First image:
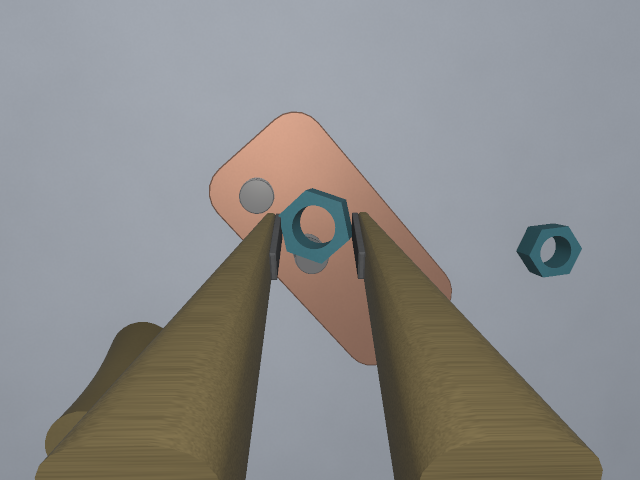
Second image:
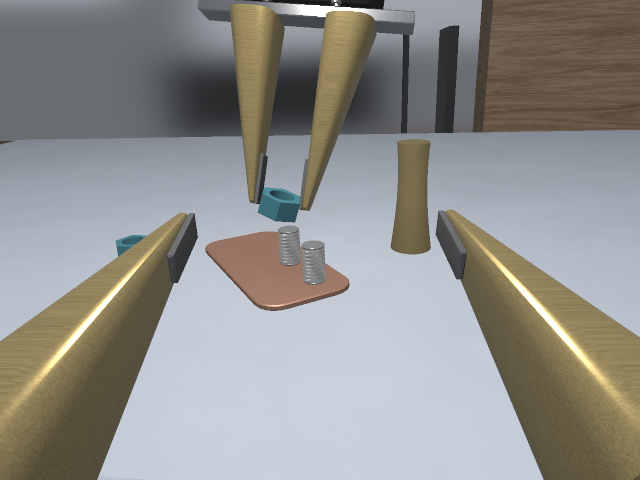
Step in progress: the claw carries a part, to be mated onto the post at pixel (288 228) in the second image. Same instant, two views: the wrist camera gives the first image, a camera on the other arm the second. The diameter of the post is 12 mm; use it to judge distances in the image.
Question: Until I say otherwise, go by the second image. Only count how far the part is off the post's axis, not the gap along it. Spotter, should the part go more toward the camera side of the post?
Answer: No
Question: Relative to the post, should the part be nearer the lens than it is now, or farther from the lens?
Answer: Farther
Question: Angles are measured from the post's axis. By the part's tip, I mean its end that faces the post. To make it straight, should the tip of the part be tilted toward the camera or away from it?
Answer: The tip should be tilted 4° toward the camera.
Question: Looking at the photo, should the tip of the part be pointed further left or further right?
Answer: It should be pointed further right.
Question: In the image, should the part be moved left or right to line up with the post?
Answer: Right
